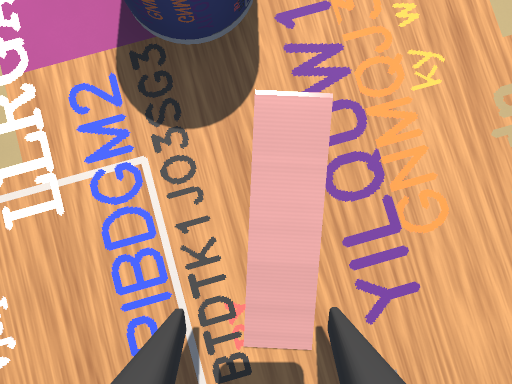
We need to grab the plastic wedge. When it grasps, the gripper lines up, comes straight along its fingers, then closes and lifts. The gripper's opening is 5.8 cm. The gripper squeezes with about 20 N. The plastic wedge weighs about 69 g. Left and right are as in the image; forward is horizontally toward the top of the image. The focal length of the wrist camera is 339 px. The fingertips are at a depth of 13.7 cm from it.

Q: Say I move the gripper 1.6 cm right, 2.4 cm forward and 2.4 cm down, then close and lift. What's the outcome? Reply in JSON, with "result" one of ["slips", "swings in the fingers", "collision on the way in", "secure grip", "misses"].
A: {"result": "secure grip"}

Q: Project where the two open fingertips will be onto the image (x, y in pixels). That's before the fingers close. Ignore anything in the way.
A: (229, 252) and (349, 251)

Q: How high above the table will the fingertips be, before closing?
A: 1.3 cm
